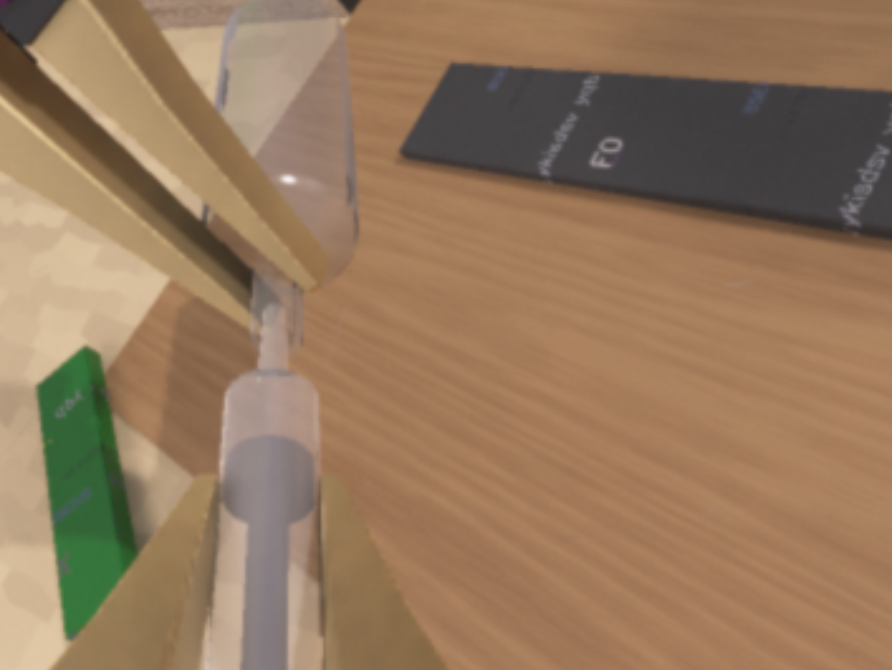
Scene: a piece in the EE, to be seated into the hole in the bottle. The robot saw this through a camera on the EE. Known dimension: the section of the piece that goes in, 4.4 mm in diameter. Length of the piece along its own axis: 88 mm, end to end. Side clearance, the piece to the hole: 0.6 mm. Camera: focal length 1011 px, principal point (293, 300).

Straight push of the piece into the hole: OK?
No. Shift the piece 6 mm away from the camera. Then guide it straight in.
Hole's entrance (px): (276, 339)
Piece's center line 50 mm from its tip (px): (266, 595)
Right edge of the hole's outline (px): (294, 340)
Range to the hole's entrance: 16.3 cm
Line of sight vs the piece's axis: 43.1°
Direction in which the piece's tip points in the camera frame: [0.01, -0.68, 0.74]

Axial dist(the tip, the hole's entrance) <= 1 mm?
Yes
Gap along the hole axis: 0 mm
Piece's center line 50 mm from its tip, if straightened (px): (266, 595)
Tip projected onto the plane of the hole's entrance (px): (274, 311)
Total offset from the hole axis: 6 mm
